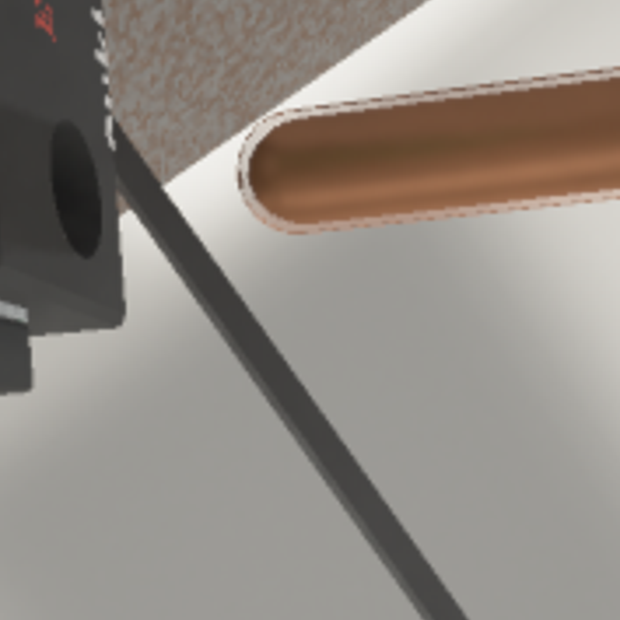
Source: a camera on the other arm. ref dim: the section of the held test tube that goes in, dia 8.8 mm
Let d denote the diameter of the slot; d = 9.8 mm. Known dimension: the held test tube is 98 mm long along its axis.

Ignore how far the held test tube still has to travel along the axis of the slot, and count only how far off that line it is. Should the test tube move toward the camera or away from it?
toward

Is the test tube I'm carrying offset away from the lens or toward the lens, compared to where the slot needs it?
It's offset away from the lens.

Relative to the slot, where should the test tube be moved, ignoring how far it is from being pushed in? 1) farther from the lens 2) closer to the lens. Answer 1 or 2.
2

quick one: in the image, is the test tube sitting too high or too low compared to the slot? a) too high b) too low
b
